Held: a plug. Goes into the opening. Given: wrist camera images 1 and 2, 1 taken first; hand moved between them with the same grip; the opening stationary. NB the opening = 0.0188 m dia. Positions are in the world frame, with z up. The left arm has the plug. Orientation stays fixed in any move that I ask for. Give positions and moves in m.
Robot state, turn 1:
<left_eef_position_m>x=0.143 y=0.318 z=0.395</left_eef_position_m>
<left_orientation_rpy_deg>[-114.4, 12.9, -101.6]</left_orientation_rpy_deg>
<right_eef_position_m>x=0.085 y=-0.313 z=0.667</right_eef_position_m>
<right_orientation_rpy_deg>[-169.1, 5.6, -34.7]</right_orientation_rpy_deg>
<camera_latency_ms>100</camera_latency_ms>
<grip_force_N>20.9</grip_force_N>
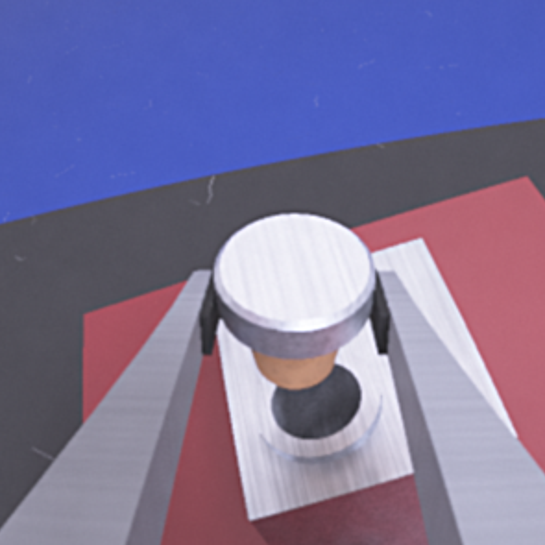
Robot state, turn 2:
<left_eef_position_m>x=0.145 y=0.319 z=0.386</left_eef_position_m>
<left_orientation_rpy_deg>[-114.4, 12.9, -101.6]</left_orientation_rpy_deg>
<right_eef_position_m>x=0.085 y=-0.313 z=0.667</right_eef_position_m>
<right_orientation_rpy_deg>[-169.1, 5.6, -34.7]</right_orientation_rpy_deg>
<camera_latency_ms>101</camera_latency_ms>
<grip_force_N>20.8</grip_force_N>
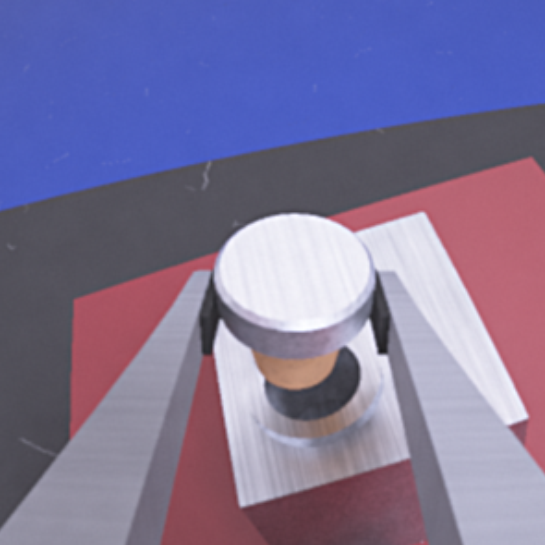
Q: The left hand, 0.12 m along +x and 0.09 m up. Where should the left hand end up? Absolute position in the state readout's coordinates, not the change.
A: x=0.265 y=0.319 z=0.476
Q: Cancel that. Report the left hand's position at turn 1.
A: x=0.143 y=0.318 z=0.395
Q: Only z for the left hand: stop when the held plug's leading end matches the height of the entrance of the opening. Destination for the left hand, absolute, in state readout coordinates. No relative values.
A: x=0.145 y=0.319 z=0.379
